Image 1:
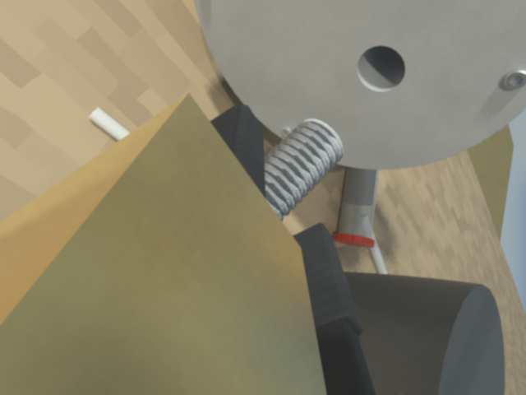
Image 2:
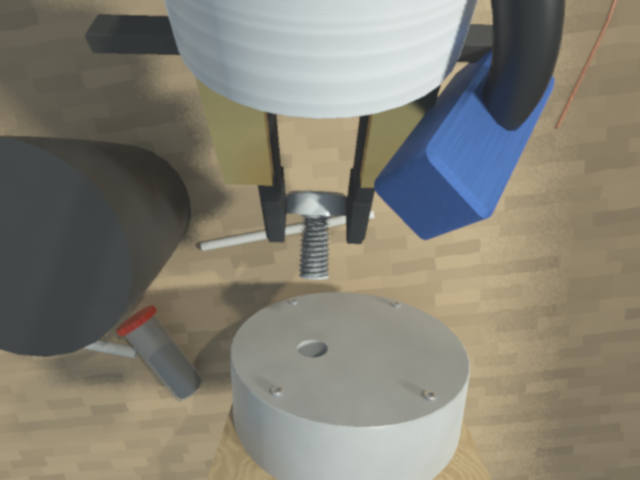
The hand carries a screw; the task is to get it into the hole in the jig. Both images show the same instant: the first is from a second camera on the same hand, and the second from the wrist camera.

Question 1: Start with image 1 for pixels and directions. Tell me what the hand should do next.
Swing the screw's tail end 8° right and 10° to the near side, pivoting on its tip. Move the screw 2.1 mm right and 3.4 mm to the near side. Then slide it straight in.
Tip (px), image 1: (321, 140)
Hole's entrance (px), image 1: (380, 69)
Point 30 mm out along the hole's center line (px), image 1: (345, 119)
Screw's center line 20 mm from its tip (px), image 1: (276, 185)
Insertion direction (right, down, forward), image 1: [0.53, -0.69, 0.50]
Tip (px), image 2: (313, 276)
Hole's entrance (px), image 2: (312, 348)
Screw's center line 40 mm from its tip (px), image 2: (316, 197)
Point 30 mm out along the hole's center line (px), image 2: (313, 296)
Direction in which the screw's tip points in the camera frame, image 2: [-0.04, 1.00, 0.07]
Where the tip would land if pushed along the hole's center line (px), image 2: (312, 344)
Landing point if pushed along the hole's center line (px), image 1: (369, 74)
